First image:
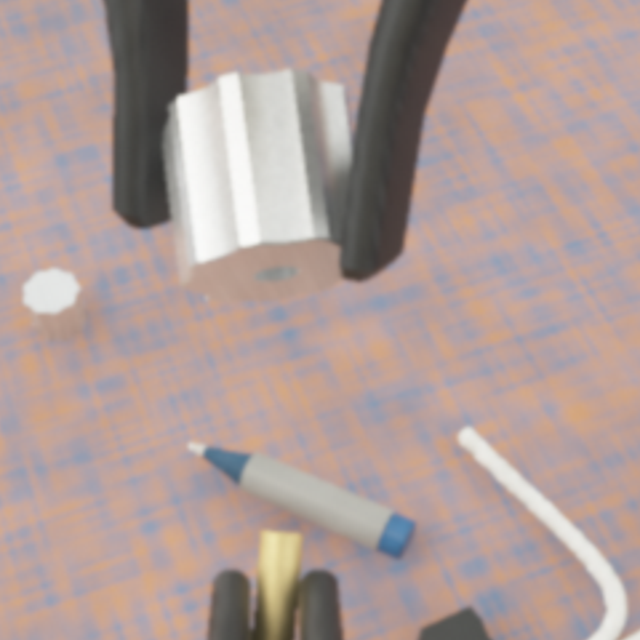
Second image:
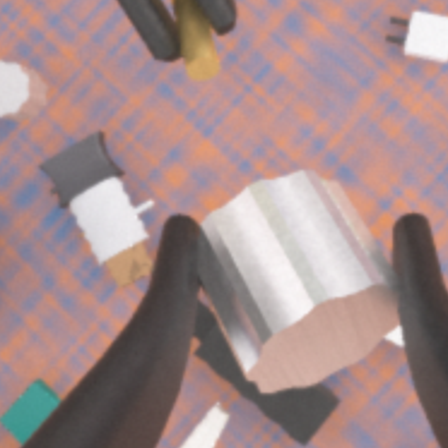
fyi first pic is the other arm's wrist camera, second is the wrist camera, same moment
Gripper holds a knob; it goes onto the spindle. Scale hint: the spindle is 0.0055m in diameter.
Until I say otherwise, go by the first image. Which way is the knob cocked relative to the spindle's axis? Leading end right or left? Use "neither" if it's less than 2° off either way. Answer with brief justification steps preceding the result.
Leading end at [276, 274]
20 mm back along its center line: [256, 118]
If it were straight, that would be at [289, 111]
The difference has a component of 32.8 px left
At about 8.0 px/mm, that's 32.8 / 8.0 = 4.1 mm
Its tail end leans asin(4.1 / 20) = 12° that way, so its leading end points right
So: right
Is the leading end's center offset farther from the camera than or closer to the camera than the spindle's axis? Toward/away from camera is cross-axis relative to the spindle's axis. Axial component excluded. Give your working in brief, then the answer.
The first image: leading end at [276, 274], spindle at [282, 532]
The second image: leading end at [265, 226], spindle at [203, 69]
Let g be the gap along the axis, d the offset away from the first image's camera, and s the offset to the right in the first image
s ≈ -3.3 mm
In the first image it looks 32.2 mm out along the axis: 1.0 g + 0.03 d = 32.2
In the second image it looks 23.7 mm out along the axis: 0.73 g + 0.65 d + 0.2 s = 23.7
Solving: g = 32.2 mm, d = 1.4 mm
So: farther
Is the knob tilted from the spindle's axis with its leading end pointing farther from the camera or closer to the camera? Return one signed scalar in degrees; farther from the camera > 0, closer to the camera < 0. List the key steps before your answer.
If it were straight, the knob would be seen about 102° from end-on
It's seen about 107° from end-on
Its tail end leans 107 - 102 = 5° farther from the camera, so its leading end points closer to the camera
So: -5
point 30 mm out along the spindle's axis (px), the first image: [301, 291]
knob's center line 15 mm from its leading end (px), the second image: [313, 310]
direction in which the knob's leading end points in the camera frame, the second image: [-0.44, -0.73, 0.52]
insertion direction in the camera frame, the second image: [-0.23, -0.78, 0.58]
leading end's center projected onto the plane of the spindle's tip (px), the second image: [225, 65]
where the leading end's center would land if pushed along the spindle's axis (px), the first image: [256, 530]
